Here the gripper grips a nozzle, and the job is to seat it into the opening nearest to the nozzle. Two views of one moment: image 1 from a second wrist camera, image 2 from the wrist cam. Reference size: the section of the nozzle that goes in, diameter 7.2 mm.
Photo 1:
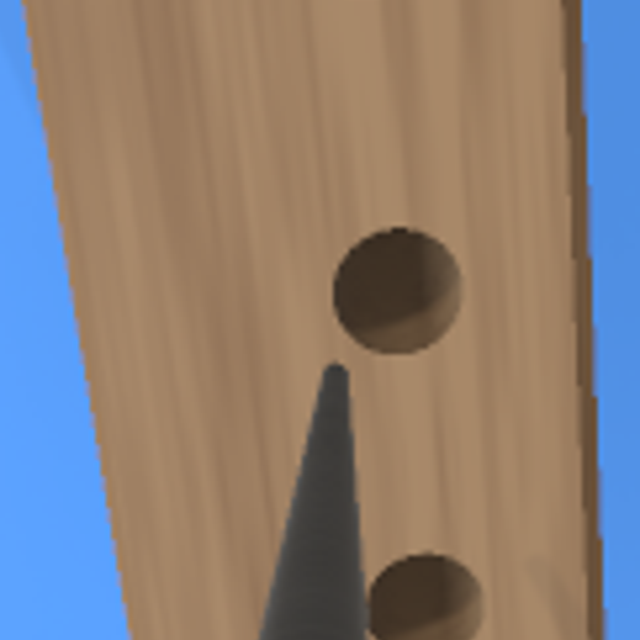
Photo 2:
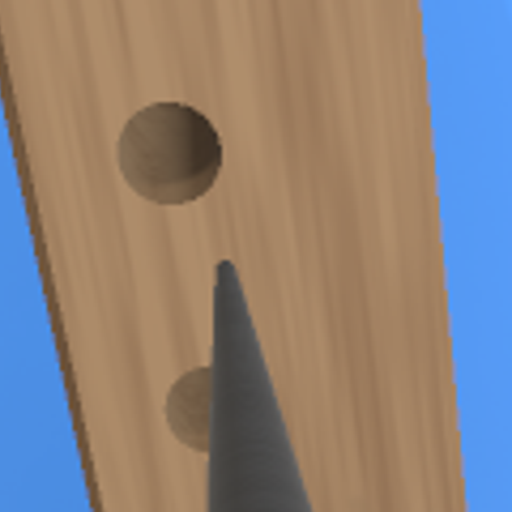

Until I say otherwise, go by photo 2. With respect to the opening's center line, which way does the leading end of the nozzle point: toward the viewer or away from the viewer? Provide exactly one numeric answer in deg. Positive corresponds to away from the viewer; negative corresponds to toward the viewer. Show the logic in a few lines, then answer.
If it were straight, the nozzle would be seen about 25° from end-on
It's seen about 24° from end-on
Its tail end leans 25 - 24 = 1° toward the viewer, so its leading end points away from the viewer
=> +1
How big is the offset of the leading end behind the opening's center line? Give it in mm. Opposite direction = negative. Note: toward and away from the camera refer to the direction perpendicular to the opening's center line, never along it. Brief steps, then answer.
Photo 2: leading end at (225, 270), opening at (169, 154)
Photo 1: leading end at (335, 375), opening at (397, 292)
Let g be the gap along the axis, d the offset away from photo 2's camera, and s the offset to the right in photo 2
s ≈ 3.8 mm
In photo 2 it looks 7.3 mm out along the axis: 0.37 g + 0.93 d - 0.03 s = 7.3
In photo 1 it looks 4.0 mm out along the axis: 0.4 g - 0.91 d - 0.1 s = 4.0
Solving: g = 15.3 mm, d = 1.9 mm
=> +1.9
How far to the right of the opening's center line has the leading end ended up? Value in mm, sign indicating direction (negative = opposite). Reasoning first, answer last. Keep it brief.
Leading end at (225, 270), opening at (169, 154)
Gap along the axis ≈ 15.3 mm
Pushed straight in, it lands at (222, 179)
Its miss has a component of 52.2 px to the right
Scale that way ≈ 13.67 px/mm
Offset = 52.2 / 13.67 = 3.8 mm
=> +3.8
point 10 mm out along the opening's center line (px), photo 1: (401, 367)
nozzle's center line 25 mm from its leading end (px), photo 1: (316, 615)
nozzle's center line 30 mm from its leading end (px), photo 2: (254, 484)
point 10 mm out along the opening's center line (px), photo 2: (169, 211)
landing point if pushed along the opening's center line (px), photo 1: (334, 259)
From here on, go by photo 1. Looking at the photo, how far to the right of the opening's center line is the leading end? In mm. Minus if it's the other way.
-3.7
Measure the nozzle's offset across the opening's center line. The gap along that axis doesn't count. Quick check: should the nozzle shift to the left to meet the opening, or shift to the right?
It should shift to the right.
